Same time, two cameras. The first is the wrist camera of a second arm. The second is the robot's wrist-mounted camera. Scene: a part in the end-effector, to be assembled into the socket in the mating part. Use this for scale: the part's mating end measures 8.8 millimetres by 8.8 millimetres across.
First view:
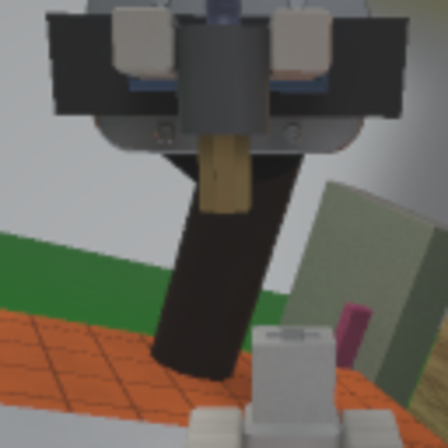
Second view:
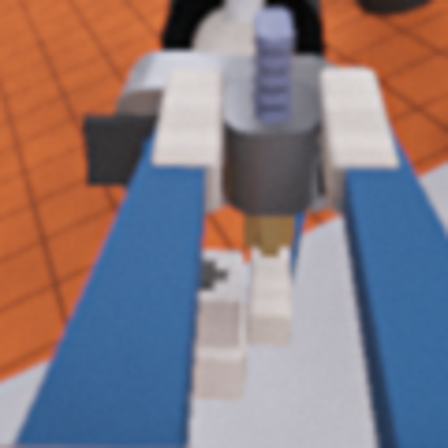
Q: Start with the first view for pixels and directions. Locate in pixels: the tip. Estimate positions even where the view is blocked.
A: (224, 209)
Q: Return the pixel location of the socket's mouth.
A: (293, 335)
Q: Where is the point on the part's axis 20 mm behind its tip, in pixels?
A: (223, 87)
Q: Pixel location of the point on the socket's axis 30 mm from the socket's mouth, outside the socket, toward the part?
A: (296, 150)
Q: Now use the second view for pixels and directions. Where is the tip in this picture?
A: (267, 242)
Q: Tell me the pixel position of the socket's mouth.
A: (205, 274)
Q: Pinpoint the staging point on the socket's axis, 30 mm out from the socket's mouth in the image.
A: (203, 155)
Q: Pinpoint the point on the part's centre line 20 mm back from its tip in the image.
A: (270, 148)
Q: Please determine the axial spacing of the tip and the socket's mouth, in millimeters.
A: 20
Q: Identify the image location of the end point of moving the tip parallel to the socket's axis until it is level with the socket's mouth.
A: (264, 321)
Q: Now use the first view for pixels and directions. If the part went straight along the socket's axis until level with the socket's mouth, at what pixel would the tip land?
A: (226, 320)
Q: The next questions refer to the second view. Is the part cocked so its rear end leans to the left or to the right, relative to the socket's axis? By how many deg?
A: 0.4° left
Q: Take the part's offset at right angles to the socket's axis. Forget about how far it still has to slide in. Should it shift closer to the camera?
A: No
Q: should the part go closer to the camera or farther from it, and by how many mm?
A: farther from the camera, 12 mm
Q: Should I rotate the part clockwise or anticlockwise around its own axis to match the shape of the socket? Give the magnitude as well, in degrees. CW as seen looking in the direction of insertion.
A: Hard to tell from this view: probably between 13.0° clockwise and 16.0° anticlockwise. I'd look again from closer, or from another side.
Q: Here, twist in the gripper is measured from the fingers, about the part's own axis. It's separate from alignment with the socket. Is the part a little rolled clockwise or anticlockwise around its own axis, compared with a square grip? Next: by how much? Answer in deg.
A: Unclear from this view: probably between 10.0° clockwise and 19.0° anticlockwise. I'd look again from closer, or from another side.
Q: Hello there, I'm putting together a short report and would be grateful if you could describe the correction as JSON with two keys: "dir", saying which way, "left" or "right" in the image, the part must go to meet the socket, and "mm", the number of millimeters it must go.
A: {"dir": "left", "mm": 12}
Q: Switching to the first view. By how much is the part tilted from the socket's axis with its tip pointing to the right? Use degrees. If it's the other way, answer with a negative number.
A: -0.5
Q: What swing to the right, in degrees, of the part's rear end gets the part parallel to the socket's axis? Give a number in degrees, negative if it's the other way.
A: -0.5
